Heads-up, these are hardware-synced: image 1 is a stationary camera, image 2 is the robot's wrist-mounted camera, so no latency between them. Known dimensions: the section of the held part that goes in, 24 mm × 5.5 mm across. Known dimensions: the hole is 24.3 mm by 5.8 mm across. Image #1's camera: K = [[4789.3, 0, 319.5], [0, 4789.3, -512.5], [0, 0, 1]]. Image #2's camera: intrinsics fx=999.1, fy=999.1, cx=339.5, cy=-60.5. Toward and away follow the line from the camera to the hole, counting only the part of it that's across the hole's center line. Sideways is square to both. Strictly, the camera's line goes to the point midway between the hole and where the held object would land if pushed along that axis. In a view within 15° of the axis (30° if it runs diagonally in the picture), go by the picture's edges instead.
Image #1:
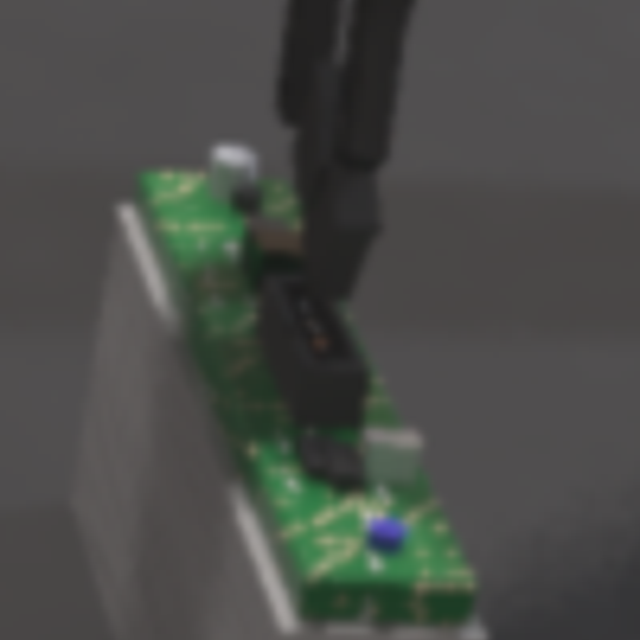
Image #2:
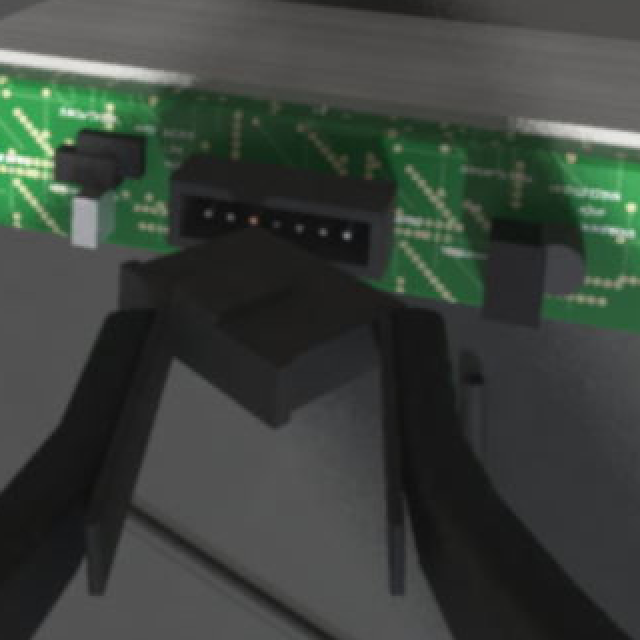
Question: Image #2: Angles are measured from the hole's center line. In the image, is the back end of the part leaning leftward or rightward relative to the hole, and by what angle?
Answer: Leftward, 30°
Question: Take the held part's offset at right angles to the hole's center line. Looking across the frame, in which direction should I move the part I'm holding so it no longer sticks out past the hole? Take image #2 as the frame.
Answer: To the left.
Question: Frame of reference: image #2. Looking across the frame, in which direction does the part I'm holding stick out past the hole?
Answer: To the right.
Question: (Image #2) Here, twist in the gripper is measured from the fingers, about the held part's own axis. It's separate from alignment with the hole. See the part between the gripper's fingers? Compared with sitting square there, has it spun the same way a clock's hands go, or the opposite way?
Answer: It has spun the same way as a clock's hands, by 7°.
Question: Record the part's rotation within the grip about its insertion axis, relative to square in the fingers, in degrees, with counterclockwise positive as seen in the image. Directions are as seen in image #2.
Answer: -7°
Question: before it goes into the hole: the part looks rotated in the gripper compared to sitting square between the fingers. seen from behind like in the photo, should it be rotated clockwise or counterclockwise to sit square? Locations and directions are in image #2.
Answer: counterclockwise
